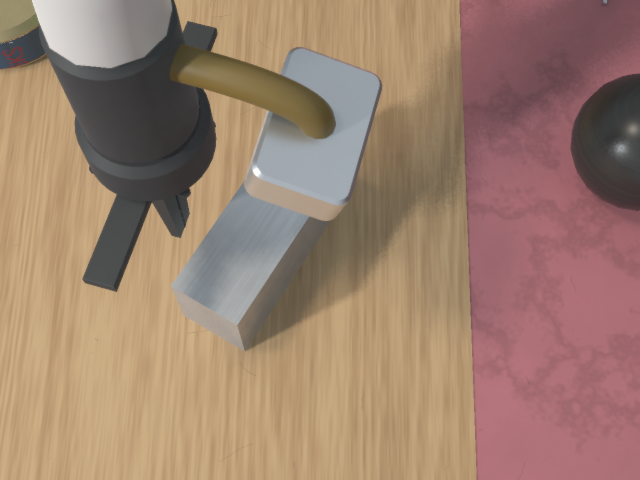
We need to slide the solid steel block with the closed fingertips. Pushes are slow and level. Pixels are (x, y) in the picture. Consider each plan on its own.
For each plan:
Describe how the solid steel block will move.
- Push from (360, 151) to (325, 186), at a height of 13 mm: It slides along with almost no turn.
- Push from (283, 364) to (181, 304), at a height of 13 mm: It slides, and turns clockwise by about 35° (seen from above).
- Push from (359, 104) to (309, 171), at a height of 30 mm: It slides along with almost no turn.
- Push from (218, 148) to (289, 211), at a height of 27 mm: It slides, and turns clockwise by about 20° (seen from above).
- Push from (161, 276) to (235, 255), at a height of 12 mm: It slides, and turns counterclockwise by about 15° (seen from above).
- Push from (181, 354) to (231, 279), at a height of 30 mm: It slides along with almost no turn.
